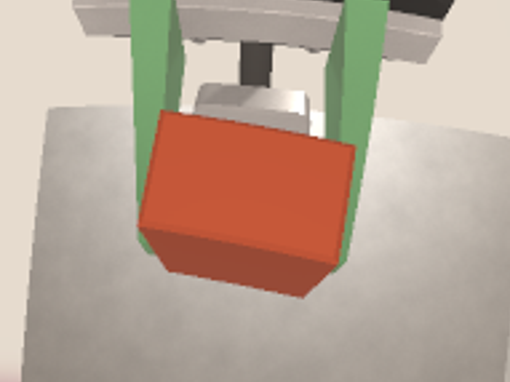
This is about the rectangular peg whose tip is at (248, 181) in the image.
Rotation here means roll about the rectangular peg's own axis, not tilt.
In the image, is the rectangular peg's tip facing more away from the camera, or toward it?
toward

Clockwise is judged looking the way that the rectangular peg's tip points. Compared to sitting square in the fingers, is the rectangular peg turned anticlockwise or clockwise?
anticlockwise

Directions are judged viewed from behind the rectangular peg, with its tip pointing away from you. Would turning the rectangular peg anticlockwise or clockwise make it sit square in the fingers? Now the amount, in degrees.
6 degrees clockwise

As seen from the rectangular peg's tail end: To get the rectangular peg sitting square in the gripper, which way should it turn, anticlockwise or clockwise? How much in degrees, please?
6 degrees clockwise
